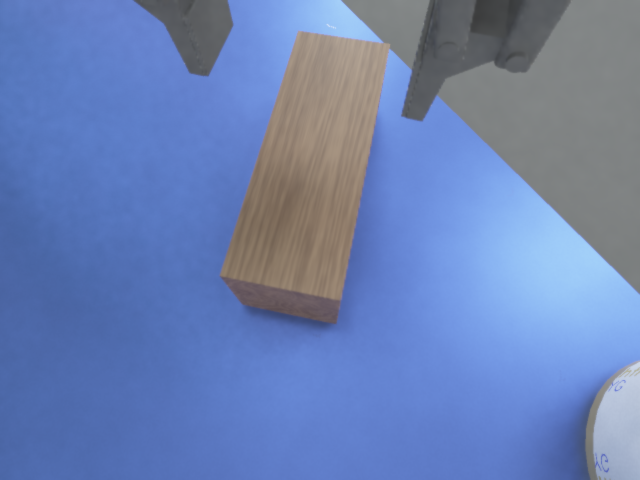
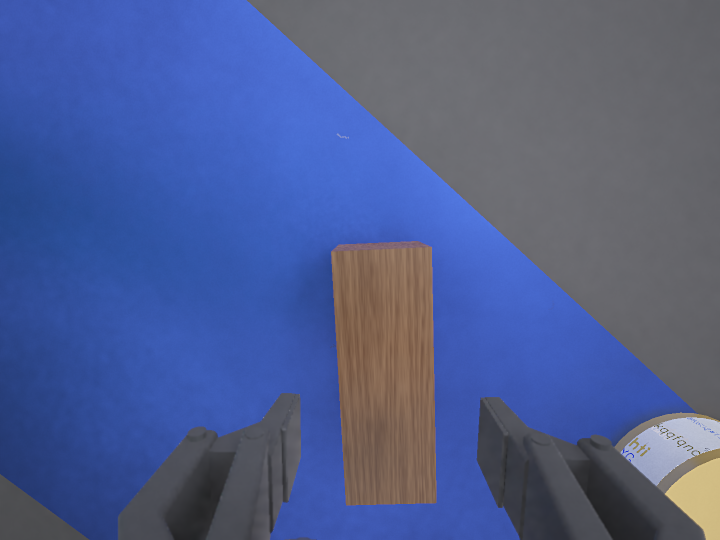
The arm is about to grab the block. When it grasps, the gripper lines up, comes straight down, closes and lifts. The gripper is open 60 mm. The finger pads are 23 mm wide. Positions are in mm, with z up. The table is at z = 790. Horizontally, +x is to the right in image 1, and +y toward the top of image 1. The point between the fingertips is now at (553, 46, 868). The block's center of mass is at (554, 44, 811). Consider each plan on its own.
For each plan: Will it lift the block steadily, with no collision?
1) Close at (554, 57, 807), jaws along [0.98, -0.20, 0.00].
Yes.
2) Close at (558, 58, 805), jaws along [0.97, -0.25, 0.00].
Yes.
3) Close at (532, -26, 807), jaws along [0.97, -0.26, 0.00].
No.
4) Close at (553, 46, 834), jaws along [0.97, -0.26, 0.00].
No.
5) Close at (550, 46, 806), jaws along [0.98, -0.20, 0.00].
Yes.
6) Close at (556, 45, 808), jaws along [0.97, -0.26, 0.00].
Yes.
